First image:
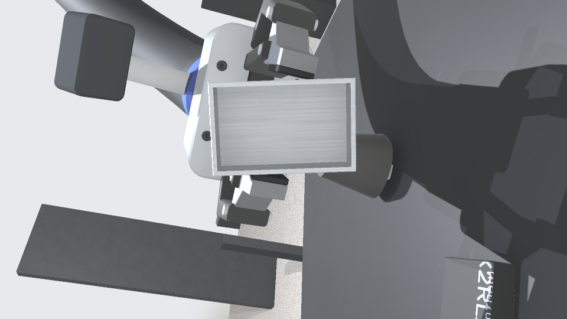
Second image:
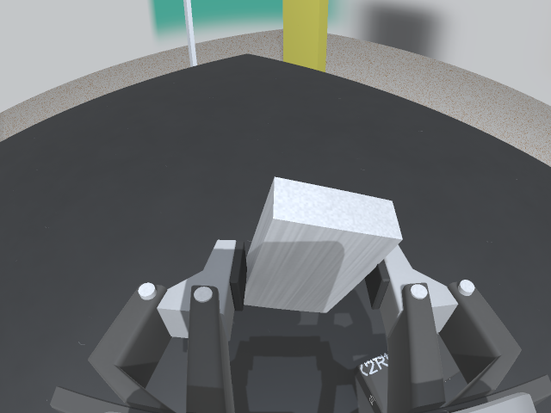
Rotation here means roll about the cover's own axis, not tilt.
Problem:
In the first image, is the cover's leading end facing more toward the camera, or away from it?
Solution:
toward
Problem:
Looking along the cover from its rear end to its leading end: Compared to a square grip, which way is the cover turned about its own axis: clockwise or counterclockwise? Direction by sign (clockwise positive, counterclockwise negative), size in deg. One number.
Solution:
15
